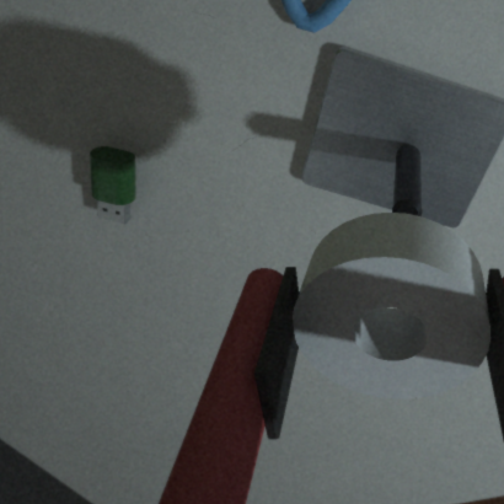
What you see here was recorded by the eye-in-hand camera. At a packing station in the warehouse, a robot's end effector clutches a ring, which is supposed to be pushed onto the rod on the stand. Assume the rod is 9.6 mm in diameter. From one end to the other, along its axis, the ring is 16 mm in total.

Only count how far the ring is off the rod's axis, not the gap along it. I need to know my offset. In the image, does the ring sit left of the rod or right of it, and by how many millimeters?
Left of it, 2.8 mm

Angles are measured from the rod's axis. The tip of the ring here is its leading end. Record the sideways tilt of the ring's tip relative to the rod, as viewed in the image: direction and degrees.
Right, 2°

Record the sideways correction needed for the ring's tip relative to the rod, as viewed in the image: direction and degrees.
Left, 2°
